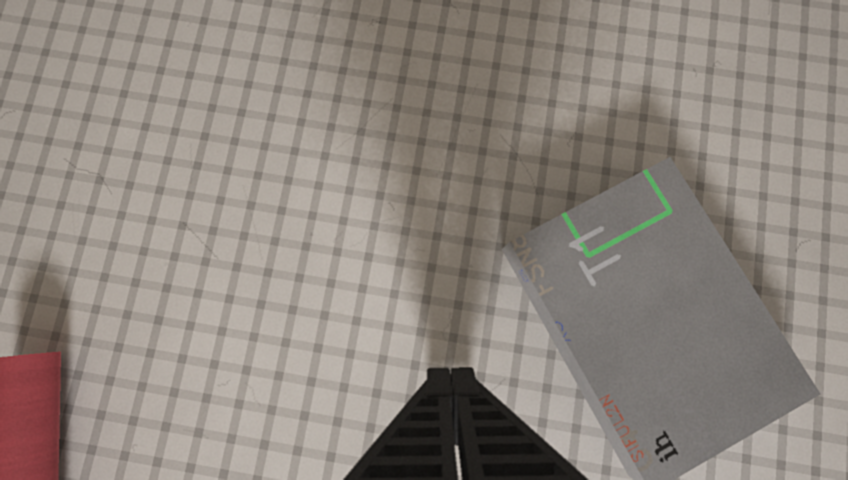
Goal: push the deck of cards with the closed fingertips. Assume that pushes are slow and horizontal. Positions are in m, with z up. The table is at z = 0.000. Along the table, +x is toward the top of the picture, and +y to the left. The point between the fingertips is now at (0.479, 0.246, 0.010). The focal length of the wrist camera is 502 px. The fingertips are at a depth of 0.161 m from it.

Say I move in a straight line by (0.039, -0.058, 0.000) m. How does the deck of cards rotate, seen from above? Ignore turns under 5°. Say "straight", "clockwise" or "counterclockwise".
clockwise

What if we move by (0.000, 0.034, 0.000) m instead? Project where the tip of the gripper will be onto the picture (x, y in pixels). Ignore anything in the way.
(343, 391)
